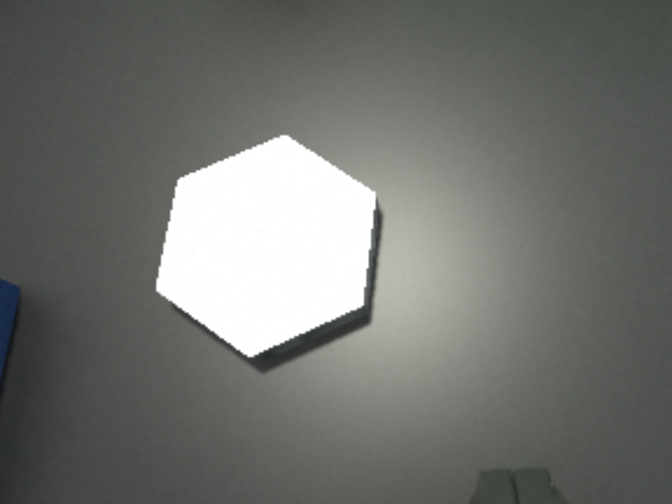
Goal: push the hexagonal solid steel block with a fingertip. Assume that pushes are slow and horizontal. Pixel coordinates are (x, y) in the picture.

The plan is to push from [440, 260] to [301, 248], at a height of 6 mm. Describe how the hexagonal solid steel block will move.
It slides along with almost no turn.
